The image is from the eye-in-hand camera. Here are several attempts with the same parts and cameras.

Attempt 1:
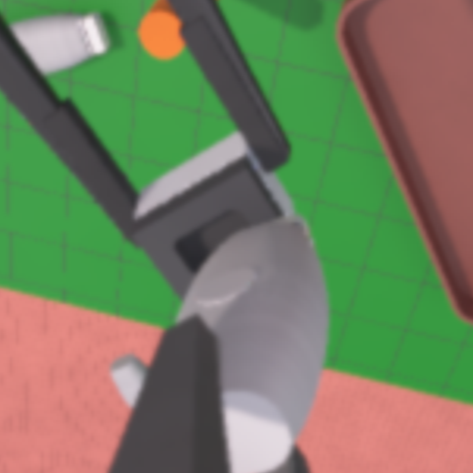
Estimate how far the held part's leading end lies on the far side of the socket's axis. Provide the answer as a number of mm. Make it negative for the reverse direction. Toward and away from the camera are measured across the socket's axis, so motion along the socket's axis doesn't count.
-3

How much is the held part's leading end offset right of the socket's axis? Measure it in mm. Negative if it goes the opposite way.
12

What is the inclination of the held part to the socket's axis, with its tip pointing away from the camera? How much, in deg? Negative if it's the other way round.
3

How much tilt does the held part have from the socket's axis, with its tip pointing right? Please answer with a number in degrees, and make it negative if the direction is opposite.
8
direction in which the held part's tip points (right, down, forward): [0.14, -0.53, 0.84]

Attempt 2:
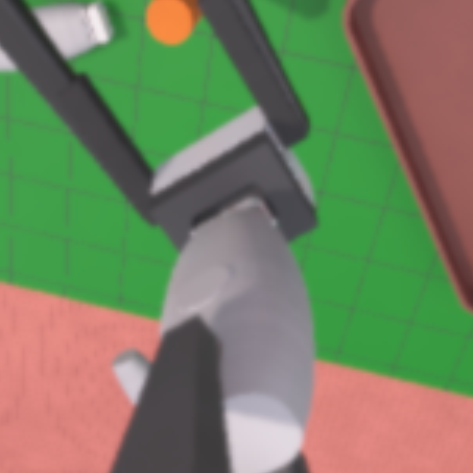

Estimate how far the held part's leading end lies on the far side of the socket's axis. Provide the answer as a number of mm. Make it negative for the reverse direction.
0

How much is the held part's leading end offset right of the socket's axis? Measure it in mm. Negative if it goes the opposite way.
0

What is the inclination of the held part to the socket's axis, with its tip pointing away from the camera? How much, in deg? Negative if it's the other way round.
0

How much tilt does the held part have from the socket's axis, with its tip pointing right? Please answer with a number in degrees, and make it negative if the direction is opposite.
0
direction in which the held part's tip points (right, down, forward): [0.00, -0.57, 0.82]
